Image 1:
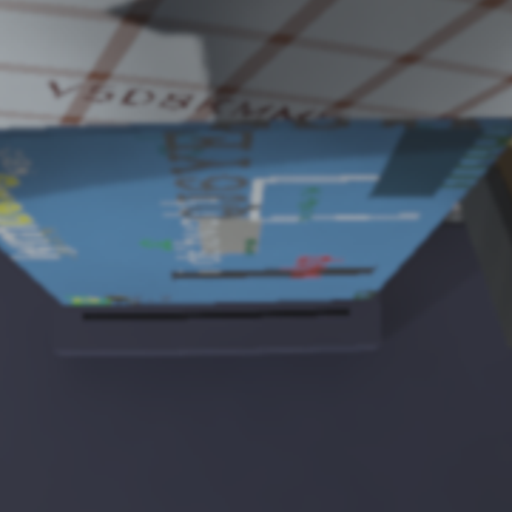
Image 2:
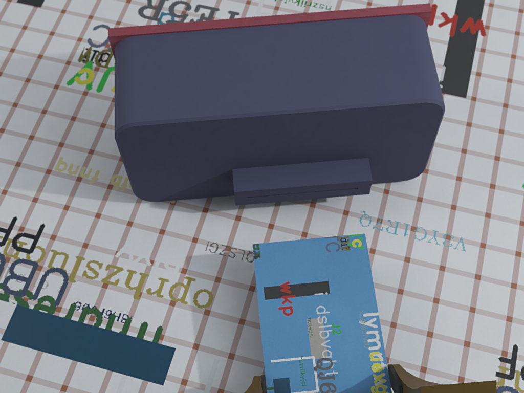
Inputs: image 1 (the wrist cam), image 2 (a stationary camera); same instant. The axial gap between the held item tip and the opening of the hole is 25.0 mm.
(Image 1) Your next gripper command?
It's lined up and straight, so slide it straight in.
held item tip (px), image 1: (216, 299)
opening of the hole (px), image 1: (216, 315)
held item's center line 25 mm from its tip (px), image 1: (214, 271)
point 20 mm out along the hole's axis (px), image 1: (216, 302)
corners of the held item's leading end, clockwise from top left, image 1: (71, 299), (361, 293), (361, 298), (71, 304)
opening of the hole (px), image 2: (302, 193)
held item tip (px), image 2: (308, 239)
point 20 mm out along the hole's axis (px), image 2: (307, 229)
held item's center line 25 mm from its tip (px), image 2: (315, 288)
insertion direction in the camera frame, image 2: [-0.09, -0.88, 0.47]
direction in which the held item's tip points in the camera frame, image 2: [-0.10, -0.89, 0.44]
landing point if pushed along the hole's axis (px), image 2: (303, 193)
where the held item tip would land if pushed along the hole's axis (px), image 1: (216, 315)
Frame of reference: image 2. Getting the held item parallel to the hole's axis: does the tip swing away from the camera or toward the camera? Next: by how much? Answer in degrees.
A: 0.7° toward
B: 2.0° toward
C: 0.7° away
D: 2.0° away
D
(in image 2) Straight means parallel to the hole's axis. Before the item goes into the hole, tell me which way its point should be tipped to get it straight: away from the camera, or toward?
Away
